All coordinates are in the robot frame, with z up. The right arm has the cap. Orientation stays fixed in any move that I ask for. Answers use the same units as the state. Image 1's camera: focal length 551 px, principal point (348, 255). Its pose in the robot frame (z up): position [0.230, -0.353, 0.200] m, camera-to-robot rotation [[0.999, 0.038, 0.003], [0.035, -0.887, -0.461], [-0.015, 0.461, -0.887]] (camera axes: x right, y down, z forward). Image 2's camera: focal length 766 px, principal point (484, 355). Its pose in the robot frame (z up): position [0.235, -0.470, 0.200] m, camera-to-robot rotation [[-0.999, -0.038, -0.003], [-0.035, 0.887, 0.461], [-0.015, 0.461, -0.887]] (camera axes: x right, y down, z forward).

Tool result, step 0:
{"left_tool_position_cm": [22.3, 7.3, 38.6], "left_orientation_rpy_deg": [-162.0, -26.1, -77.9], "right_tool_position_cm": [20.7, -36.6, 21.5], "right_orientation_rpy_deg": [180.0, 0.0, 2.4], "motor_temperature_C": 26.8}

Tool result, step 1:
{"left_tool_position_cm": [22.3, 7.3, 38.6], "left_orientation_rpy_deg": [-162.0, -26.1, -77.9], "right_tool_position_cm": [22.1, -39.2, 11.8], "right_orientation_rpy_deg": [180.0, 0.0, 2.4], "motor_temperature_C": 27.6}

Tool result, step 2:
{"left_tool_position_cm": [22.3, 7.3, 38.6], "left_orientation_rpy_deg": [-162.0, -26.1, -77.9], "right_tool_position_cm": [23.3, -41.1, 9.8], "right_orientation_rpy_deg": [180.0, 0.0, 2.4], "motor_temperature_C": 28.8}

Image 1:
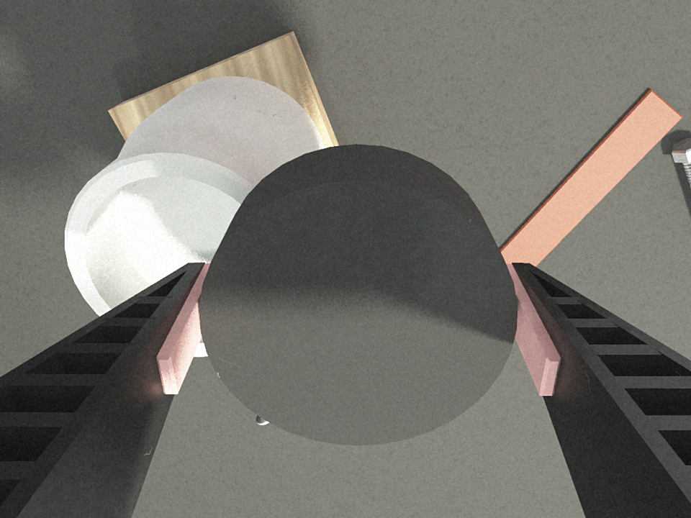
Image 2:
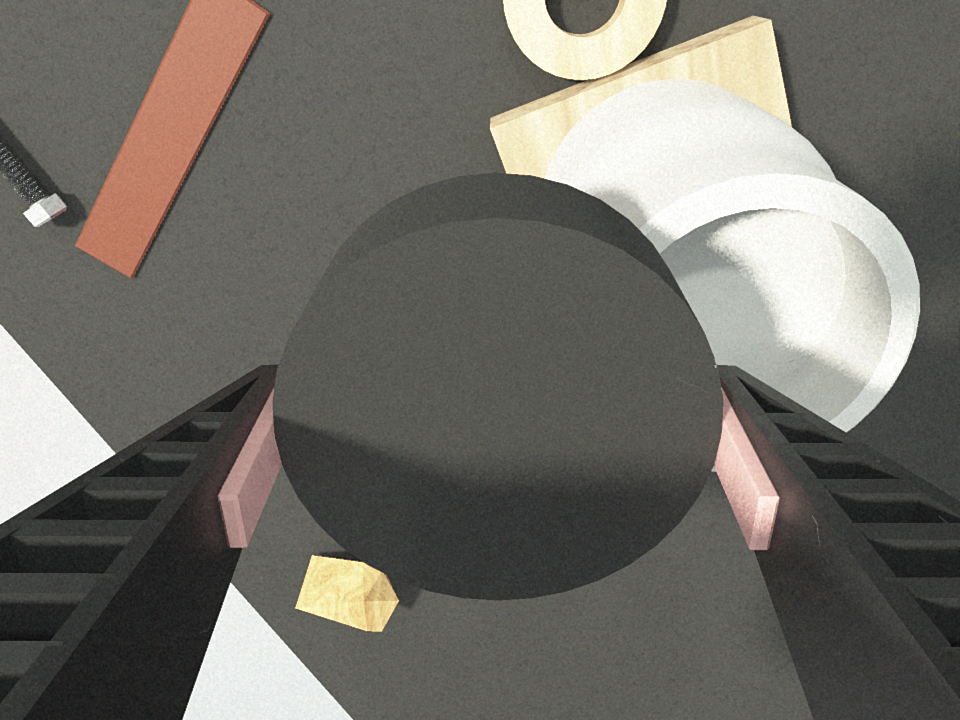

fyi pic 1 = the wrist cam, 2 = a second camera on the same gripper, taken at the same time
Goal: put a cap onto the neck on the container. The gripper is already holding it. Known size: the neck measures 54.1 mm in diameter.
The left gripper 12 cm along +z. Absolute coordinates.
[22.3, 7.3, 50.6]

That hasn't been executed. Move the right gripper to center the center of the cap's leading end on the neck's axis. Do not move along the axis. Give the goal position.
[19.2, -41.4, 9.8]
